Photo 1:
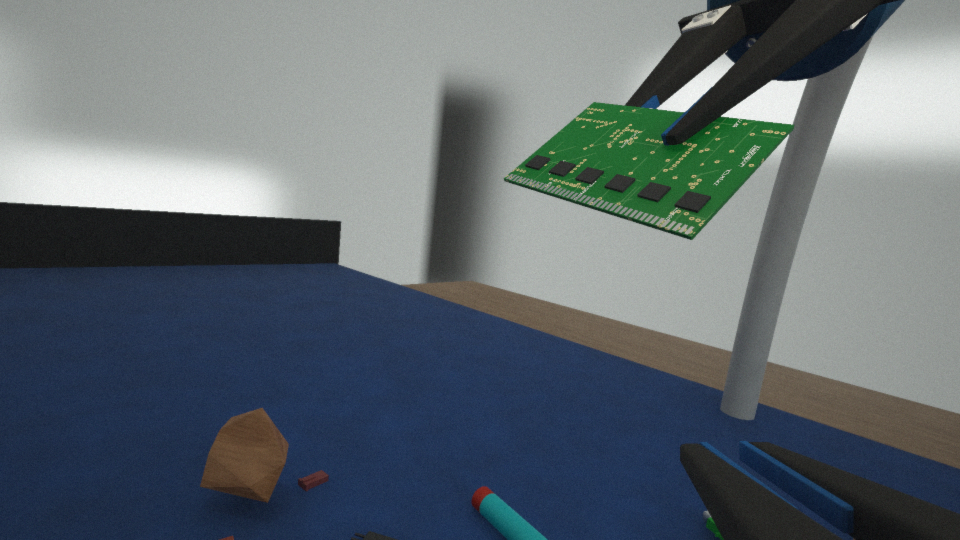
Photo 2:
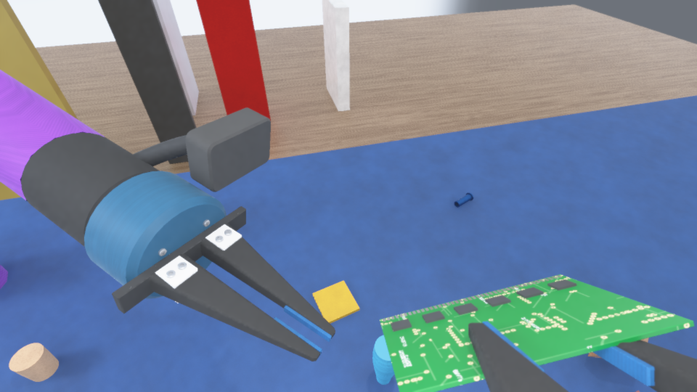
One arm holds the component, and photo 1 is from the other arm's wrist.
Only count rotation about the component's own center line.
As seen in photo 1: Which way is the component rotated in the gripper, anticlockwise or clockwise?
Clockwise
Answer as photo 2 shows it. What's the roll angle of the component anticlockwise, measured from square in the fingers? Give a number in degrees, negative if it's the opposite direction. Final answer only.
13
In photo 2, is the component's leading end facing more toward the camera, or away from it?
Away
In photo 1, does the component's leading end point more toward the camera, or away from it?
Toward
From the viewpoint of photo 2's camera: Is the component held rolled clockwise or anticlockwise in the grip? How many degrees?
Anticlockwise, 13 deg
